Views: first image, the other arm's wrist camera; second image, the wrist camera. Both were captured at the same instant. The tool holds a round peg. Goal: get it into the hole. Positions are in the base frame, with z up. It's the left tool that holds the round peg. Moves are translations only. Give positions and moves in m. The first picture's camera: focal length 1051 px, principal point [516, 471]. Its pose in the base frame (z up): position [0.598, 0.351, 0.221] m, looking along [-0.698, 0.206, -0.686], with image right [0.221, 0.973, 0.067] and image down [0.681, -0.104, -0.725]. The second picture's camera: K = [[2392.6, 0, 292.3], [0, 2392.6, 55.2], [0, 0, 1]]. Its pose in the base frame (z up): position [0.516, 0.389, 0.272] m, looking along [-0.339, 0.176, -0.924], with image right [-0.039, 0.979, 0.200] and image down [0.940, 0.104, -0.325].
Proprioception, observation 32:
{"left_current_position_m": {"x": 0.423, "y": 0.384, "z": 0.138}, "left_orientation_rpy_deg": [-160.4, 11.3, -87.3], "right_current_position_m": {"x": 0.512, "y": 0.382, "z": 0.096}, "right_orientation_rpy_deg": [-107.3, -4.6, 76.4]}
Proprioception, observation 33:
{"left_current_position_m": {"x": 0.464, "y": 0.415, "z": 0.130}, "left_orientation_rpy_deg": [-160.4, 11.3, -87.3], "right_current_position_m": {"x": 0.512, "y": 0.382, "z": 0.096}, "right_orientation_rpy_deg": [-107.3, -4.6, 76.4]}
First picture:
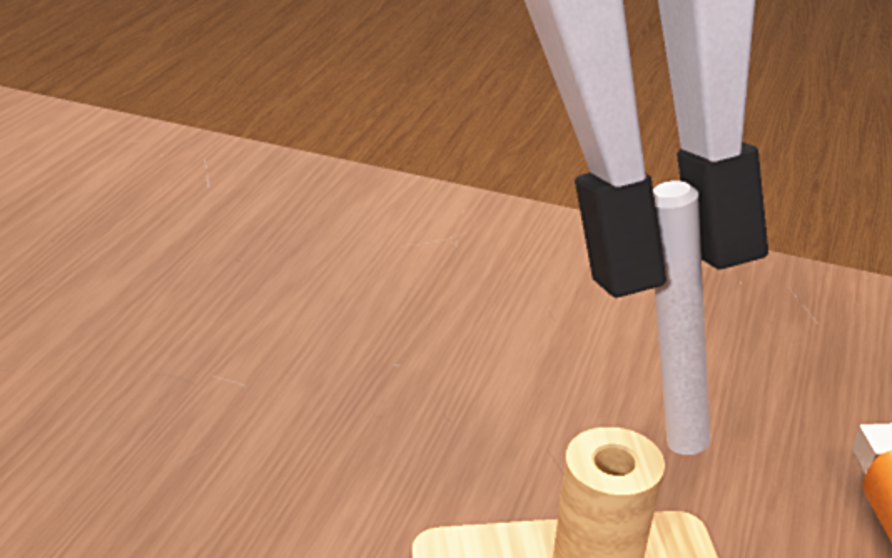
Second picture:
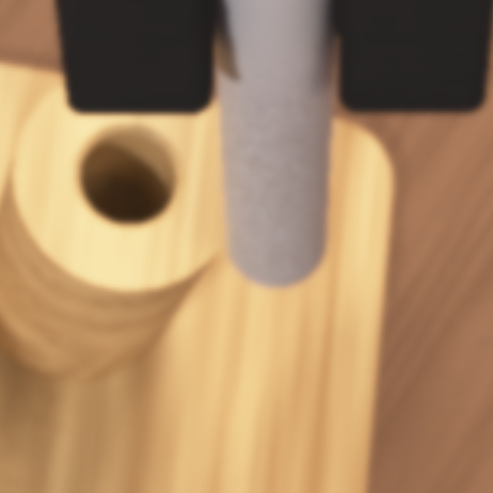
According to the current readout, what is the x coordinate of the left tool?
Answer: 0.464 m
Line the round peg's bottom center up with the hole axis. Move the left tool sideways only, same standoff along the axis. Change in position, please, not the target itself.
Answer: {"x": -0.007, "y": -0.011, "z": 0.000}
